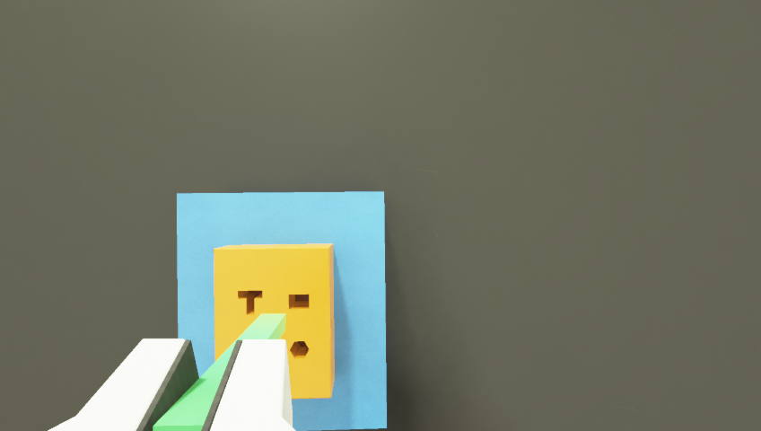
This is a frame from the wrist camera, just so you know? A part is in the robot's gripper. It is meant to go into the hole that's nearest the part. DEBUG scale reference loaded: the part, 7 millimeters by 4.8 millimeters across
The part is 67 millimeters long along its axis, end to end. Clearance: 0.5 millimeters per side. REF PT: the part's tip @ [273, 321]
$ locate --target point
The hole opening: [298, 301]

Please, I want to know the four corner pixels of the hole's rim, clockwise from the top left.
[288, 294], [309, 294], [309, 308], [288, 309]
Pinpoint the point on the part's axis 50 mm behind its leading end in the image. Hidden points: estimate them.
[220, 391]
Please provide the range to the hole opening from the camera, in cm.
17.3 cm
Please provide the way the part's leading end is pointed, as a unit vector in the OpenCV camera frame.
[-0.06, 0.01, 1.00]
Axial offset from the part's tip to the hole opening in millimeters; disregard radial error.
Can't tell exactly from nearly end-on: probably 31 to 49 mm. A look from the side would settle it.
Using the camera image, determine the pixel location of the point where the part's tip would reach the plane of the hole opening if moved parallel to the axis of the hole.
[296, 295]
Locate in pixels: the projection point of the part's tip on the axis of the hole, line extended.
[277, 330]
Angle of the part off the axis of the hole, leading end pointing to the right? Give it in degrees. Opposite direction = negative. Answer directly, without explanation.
-1
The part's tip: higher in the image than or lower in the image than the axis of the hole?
Higher
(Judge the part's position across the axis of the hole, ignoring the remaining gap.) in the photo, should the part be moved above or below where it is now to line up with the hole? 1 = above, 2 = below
2
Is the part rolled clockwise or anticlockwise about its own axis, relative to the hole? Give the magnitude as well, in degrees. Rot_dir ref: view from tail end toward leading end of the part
Clockwise, 2°
